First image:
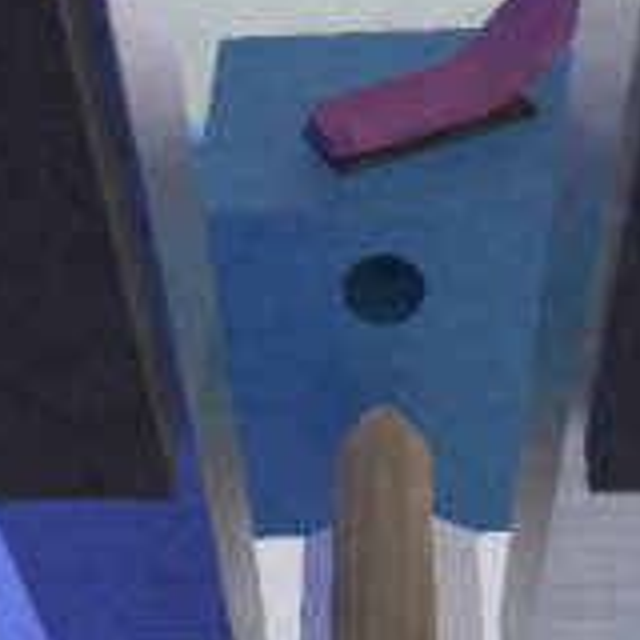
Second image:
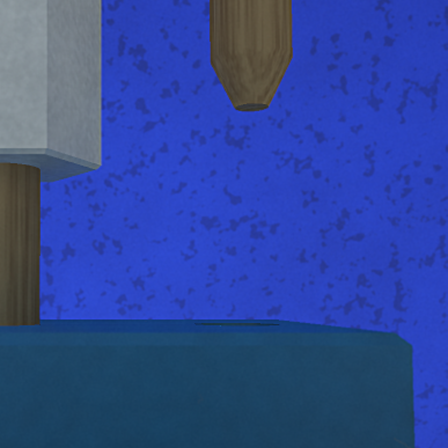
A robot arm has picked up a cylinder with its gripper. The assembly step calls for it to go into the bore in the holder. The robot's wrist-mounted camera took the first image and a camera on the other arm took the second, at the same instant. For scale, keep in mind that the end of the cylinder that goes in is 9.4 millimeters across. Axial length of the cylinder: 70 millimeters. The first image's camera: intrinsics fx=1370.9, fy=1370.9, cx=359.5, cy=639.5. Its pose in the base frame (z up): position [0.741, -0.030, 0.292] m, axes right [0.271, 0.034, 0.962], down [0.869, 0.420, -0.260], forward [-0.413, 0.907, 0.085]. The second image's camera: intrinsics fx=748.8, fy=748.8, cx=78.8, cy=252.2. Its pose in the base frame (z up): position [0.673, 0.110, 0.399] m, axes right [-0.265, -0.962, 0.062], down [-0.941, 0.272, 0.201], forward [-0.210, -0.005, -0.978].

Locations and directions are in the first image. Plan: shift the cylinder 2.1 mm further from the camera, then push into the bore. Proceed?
Yes. It's already straight, so go ahead.
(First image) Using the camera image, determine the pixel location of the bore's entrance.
(383, 290)
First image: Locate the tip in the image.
(382, 420)
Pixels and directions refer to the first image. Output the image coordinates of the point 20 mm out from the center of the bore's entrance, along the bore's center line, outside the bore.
(384, 404)
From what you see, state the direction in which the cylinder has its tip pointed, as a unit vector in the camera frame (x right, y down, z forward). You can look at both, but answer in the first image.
[0.01, -0.76, 0.65]
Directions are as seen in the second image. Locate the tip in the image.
(251, 107)
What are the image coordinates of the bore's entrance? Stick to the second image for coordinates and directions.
(236, 324)
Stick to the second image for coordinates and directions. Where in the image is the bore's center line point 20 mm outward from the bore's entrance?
(234, 149)
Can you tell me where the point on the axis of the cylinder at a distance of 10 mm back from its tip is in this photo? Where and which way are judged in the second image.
(250, 22)
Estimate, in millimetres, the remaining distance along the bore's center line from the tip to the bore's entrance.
24.9 mm
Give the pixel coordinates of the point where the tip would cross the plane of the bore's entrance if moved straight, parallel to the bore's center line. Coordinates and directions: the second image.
(254, 324)
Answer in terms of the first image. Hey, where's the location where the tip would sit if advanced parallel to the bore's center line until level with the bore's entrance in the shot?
(381, 275)
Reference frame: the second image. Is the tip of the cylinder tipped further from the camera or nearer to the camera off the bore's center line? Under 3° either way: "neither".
neither
